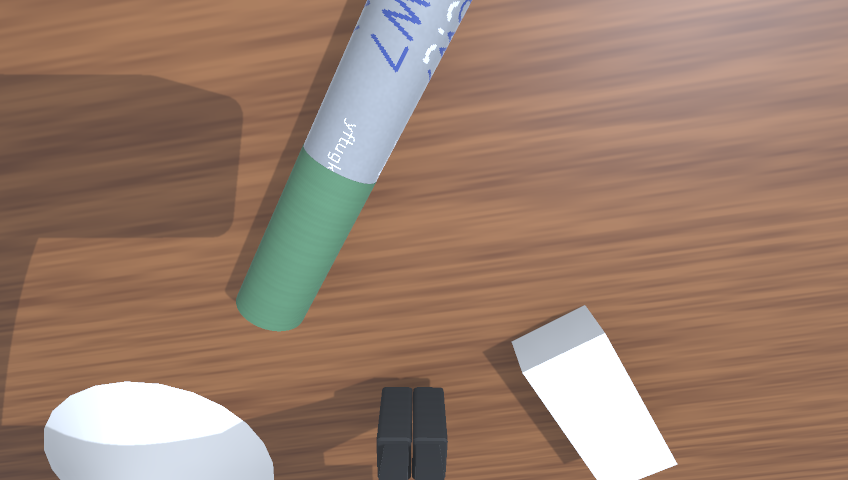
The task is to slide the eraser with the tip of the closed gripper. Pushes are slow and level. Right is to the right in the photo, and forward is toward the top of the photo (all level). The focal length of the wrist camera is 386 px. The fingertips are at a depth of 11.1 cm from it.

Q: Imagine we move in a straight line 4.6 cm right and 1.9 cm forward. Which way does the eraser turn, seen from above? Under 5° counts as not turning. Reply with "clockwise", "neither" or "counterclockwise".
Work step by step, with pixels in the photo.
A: The push goes from (412, 406) to (582, 352).
In the photo, it goes mostly right.
The center of mass is at (595, 404). Projected to the push's height, it's at (594, 400).
The push's line passes above the center of mass.
Pushing right, above the center of mass, turns it clockwise.
Answer: clockwise
